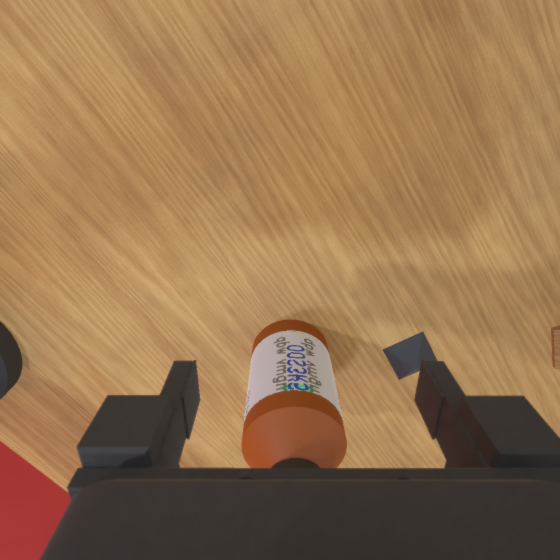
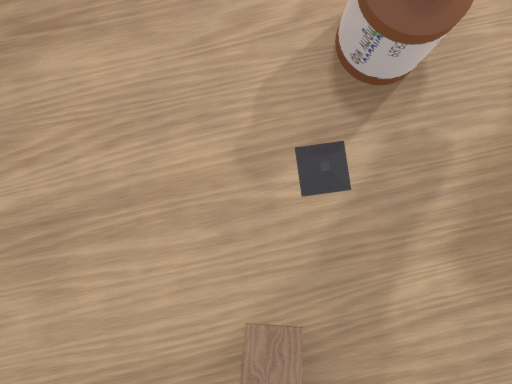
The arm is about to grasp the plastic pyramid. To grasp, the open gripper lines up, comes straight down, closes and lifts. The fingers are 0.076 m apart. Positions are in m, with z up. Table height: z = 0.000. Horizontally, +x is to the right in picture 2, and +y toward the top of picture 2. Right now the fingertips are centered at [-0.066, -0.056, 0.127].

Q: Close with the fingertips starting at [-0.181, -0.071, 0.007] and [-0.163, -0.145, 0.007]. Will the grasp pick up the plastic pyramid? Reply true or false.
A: false
